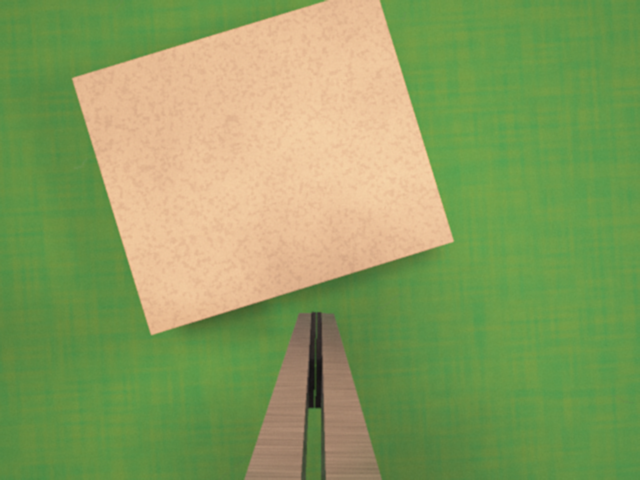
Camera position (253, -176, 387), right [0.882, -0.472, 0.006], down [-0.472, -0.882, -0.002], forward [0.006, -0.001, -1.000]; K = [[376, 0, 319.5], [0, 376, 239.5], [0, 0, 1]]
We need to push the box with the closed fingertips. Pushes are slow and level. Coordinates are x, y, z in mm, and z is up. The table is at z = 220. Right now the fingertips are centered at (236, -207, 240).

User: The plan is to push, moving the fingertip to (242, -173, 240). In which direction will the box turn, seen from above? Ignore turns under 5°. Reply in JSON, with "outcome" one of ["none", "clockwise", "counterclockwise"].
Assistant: {"outcome": "none"}
